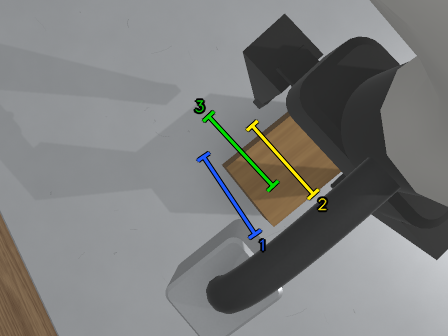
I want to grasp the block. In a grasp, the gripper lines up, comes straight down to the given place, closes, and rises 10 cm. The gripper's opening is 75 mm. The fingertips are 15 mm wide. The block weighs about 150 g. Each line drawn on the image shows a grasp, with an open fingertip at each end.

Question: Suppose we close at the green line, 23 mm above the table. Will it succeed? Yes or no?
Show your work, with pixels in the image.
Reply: Open fingertips: (208, 116) and (272, 185)
Way in: a finger hits the block at (273, 198).
Answer: No
